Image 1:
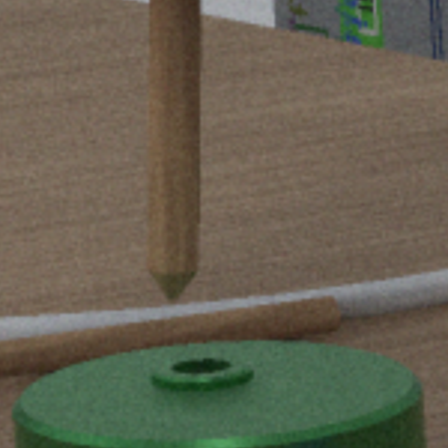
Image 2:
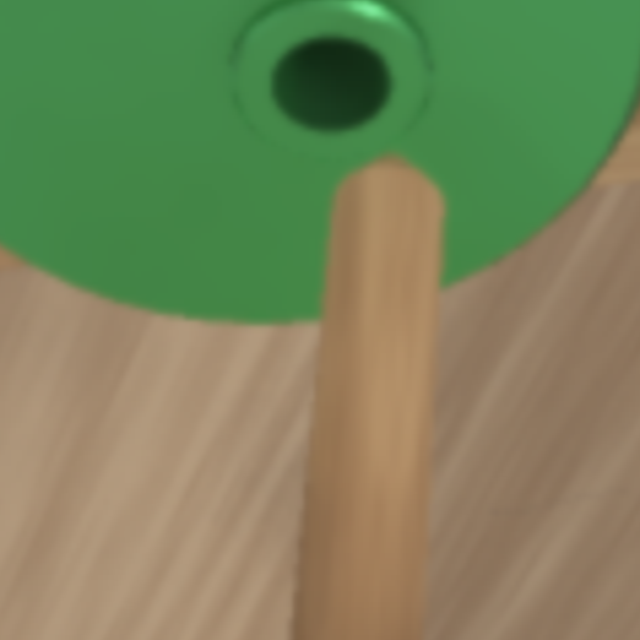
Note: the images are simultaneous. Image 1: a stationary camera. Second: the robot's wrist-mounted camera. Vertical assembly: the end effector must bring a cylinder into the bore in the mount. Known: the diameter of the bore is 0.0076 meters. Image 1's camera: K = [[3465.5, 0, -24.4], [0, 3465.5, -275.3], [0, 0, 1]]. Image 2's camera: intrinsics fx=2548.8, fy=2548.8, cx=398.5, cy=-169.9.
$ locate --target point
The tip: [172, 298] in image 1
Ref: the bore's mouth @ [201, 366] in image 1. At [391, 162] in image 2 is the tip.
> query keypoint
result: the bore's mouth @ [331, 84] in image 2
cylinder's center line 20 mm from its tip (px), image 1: [174, 138]
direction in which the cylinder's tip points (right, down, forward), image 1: [-0.01, 1.00, 0.07]
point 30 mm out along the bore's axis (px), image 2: [332, 439]
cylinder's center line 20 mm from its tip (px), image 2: [372, 416]
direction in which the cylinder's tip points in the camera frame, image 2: [0.05, -0.56, 0.83]
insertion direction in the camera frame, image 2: [-0.02, -0.53, 0.85]
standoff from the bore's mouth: 8 mm
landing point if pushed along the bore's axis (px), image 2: [388, 78]
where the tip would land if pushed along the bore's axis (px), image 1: [177, 364]
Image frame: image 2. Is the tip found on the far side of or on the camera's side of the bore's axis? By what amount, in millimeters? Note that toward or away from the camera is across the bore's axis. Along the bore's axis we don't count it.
0 mm
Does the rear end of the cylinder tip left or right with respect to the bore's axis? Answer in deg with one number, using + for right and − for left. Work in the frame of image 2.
-4
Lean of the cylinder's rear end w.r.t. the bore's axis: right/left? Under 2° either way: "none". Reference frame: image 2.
left
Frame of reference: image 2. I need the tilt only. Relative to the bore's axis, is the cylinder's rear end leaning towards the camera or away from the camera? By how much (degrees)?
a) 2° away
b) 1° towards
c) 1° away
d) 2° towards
a
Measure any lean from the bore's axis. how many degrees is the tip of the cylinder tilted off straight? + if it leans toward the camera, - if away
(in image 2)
+2°
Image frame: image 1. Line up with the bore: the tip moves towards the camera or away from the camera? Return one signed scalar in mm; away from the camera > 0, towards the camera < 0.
-2
